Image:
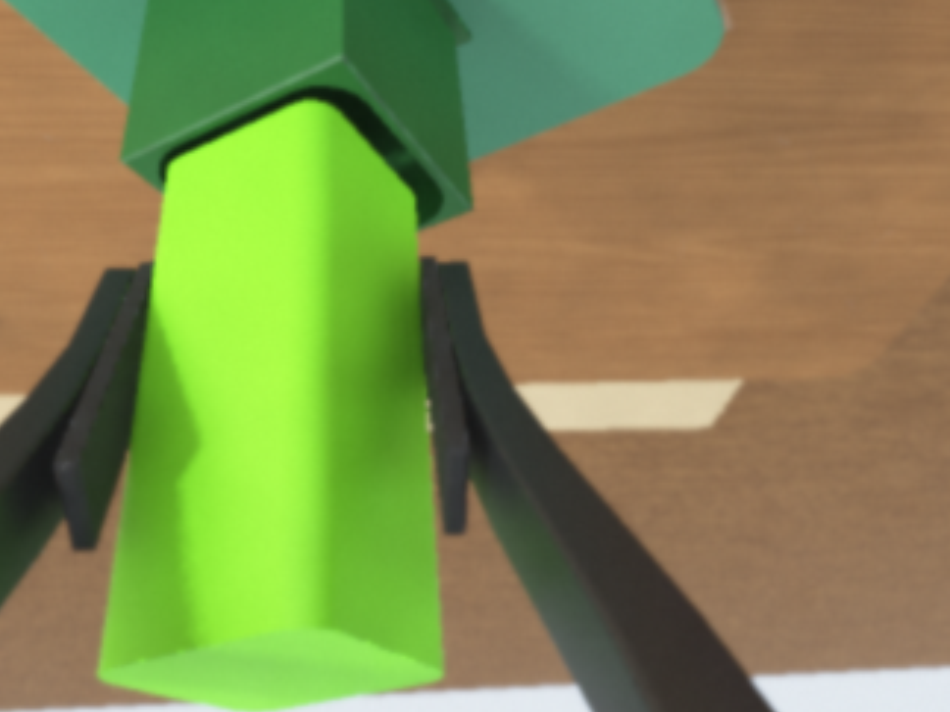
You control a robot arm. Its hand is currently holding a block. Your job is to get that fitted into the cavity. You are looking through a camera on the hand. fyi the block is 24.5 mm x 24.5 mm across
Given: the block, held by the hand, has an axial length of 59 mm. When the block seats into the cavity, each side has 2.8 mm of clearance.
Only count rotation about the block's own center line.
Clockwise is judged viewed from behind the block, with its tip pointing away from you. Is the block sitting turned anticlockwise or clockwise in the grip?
Anticlockwise
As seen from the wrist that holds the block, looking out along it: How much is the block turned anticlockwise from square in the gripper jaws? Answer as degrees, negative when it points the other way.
+31
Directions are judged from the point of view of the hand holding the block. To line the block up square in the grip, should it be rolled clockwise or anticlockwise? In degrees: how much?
31 deg clockwise
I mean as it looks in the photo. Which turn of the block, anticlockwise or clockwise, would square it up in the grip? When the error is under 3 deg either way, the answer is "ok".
Clockwise
